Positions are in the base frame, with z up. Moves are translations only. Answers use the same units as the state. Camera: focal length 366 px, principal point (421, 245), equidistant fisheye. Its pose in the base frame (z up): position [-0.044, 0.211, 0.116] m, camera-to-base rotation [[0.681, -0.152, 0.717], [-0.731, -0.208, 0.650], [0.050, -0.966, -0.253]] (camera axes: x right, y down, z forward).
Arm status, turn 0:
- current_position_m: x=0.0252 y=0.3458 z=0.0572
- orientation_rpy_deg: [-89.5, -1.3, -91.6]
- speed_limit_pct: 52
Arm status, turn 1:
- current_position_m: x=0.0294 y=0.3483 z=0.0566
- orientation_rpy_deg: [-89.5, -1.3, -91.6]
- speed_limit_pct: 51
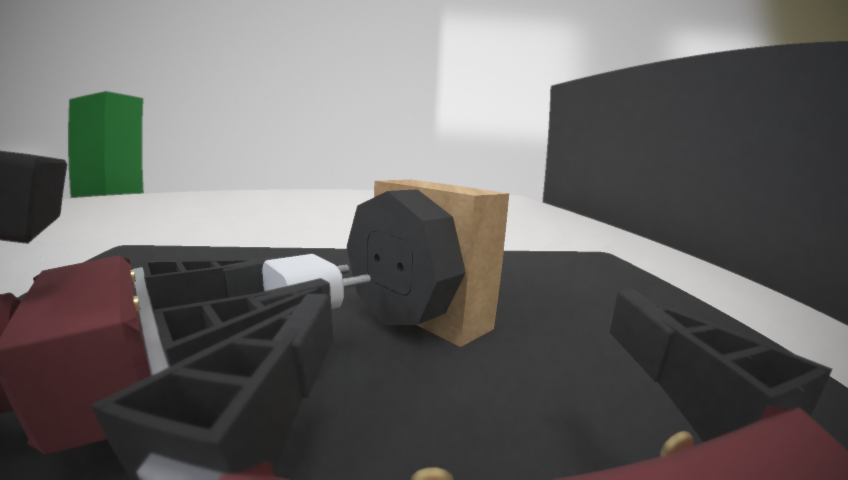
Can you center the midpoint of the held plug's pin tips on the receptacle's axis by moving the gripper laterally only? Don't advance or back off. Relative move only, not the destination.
x=0.0000 y=0.0001 z=0.0021

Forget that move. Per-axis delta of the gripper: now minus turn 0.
x=0.0042 y=0.0025 z=-0.0006

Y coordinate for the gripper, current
0.3483
